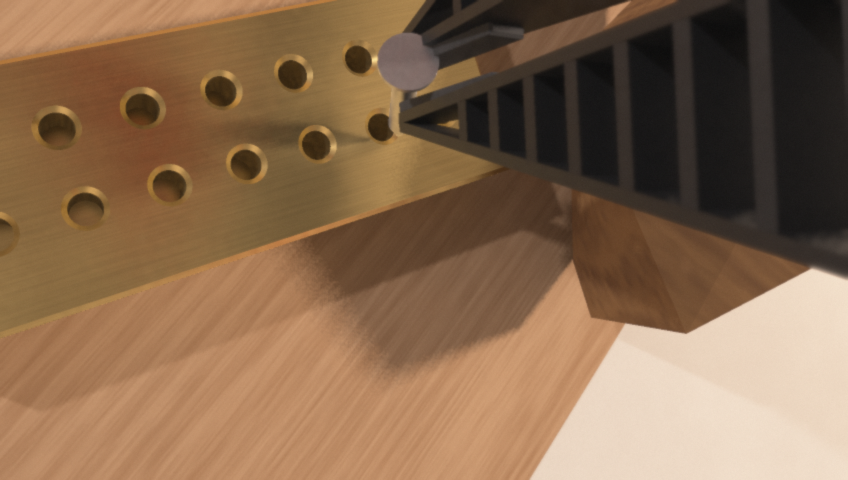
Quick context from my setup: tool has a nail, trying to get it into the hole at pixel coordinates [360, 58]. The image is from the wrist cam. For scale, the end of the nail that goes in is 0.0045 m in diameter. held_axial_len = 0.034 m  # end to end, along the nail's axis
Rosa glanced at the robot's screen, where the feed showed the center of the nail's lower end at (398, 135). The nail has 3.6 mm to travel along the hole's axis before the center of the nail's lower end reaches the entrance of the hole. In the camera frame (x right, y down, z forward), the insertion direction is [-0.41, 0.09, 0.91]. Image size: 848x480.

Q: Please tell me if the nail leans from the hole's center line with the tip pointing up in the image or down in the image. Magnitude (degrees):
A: Down, 7°

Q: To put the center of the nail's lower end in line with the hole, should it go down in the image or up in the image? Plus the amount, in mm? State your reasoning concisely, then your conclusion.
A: Tip at (398, 135), hole at (360, 58)
Gap along the axis ≈ 3.6 mm
Pushed straight in, it lands at (391, 138)
Its miss has a component of 76.8 px down in the image
Scale that way ≈ 4.68 px/mm
Offset = 76.8 / 4.68 = 16.4 mm
So: Up, 16.4 mm
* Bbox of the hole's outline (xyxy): [346, 44, 373, 72]
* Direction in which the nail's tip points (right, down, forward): [-0.08, 0.21, 0.97]
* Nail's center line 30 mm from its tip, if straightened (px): (465, 96)
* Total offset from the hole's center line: 17.9 mm
